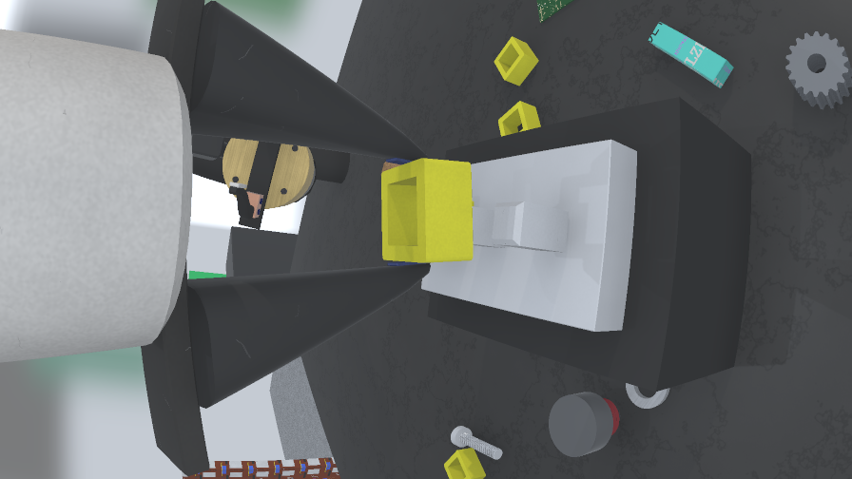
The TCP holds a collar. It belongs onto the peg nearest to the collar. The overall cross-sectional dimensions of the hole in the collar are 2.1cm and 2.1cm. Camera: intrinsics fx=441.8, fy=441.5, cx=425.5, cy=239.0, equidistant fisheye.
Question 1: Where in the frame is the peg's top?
(503, 222)
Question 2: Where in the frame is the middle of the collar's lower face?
(446, 213)
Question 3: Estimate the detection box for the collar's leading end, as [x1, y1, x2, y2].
[423, 161, 473, 260]
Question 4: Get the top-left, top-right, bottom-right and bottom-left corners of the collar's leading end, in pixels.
(423, 174), (471, 161), (473, 260), (424, 258)
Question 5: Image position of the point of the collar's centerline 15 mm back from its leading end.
(407, 213)
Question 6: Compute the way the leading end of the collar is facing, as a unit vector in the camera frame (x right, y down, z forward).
[0.87, -0.02, 0.50]
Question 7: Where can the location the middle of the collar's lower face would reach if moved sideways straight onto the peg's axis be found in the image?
(446, 212)
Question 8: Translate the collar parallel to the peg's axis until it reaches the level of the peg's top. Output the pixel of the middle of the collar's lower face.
(503, 223)
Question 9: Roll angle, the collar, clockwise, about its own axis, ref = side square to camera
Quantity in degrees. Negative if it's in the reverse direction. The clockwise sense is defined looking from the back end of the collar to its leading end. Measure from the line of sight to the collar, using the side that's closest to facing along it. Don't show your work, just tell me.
-3.9
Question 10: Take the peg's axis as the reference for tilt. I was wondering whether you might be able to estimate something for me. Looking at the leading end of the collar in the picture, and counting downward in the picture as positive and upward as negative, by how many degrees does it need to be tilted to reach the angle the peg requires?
+7.3°
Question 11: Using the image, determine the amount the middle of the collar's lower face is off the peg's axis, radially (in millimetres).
0.3 mm
